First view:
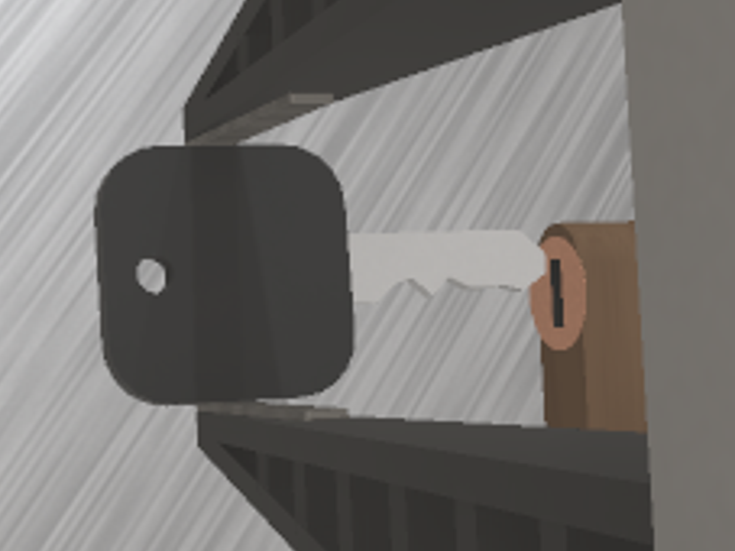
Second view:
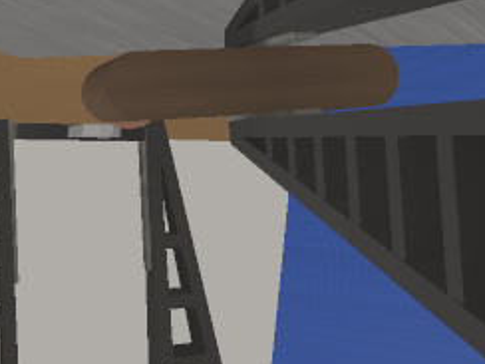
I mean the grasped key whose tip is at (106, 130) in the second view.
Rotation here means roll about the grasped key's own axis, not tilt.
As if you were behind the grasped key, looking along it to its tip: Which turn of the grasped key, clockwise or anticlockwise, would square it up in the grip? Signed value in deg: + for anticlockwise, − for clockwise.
-4
